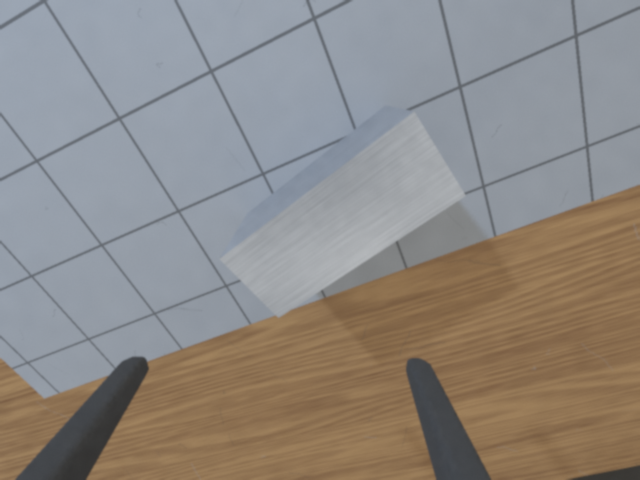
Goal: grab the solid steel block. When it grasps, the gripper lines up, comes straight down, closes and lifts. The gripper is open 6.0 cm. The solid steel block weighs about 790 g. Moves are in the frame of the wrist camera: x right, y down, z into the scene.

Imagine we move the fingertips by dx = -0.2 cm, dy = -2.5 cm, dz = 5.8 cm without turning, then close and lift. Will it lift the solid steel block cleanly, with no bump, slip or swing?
No

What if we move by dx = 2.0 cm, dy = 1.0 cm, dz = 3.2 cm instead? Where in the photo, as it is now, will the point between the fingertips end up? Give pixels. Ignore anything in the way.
[350, 360]

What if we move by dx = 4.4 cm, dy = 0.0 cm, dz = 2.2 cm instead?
[435, 337]

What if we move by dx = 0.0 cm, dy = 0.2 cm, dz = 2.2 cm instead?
[286, 343]
